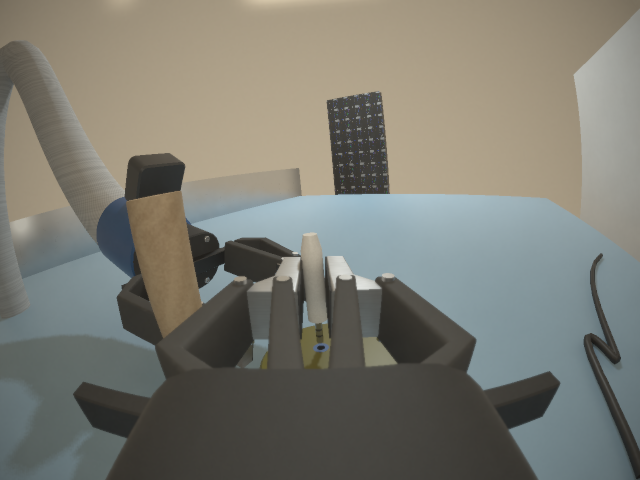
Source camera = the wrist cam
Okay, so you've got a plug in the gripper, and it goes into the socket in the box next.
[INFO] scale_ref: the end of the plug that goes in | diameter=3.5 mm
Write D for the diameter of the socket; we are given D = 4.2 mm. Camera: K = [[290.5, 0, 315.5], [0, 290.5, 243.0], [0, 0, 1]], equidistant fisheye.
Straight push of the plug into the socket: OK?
Yes. It's lined up and straight, so slide it straight in.
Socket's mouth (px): (321, 347)
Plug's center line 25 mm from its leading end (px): (315, 297)
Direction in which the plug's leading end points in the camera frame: [0.09, 0.96, 0.26]
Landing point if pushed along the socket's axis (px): (320, 348)
